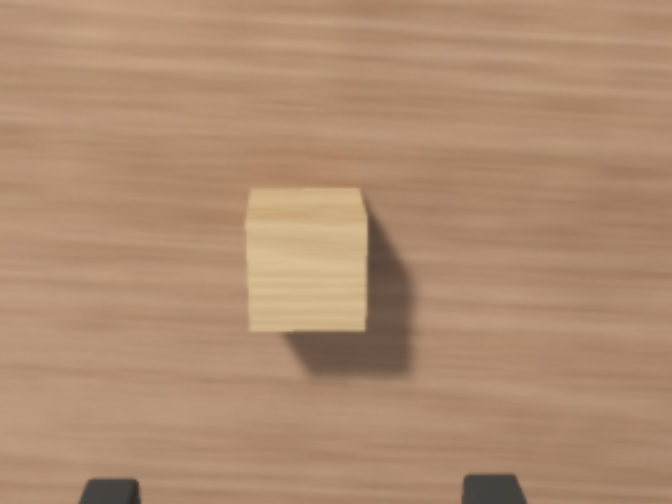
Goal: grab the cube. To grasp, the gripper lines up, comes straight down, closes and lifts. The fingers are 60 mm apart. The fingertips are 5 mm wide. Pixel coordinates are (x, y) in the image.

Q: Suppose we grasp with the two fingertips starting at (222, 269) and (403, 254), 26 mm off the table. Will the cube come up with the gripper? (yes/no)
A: yes
